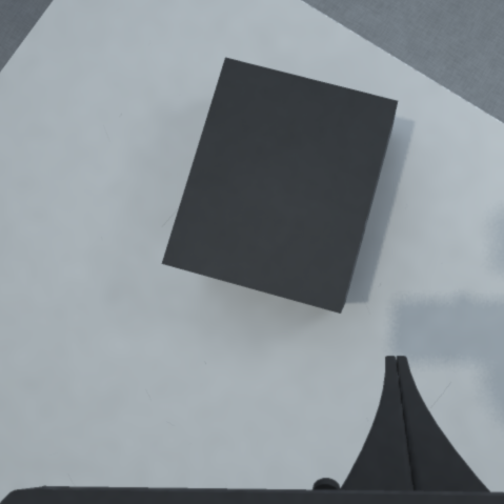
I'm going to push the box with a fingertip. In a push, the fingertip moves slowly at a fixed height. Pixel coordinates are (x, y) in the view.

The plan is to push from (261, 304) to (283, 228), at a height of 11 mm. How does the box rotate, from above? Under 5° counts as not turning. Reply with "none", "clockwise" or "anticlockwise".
none
